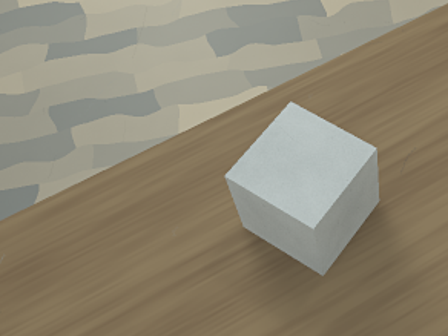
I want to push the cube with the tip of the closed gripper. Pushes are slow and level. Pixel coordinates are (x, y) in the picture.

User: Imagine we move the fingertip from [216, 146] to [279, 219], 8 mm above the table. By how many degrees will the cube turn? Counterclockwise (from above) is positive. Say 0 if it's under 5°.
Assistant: 28
